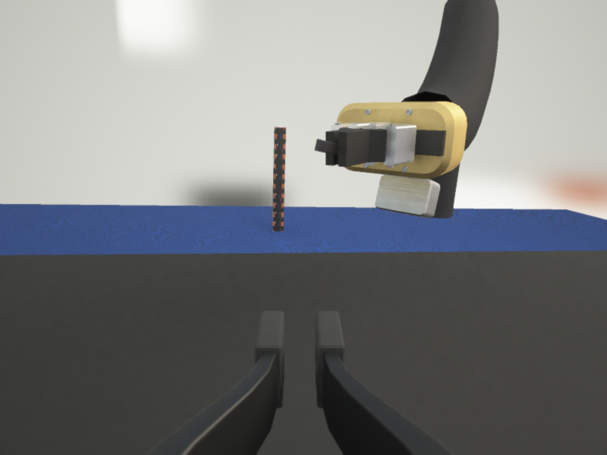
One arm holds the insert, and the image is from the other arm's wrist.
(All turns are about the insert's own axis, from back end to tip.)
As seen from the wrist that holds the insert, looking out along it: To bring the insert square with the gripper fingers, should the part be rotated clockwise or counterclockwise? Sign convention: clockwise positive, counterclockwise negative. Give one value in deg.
7
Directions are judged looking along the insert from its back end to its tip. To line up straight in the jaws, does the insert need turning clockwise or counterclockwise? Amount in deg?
7 degrees clockwise
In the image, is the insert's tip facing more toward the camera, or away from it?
Toward
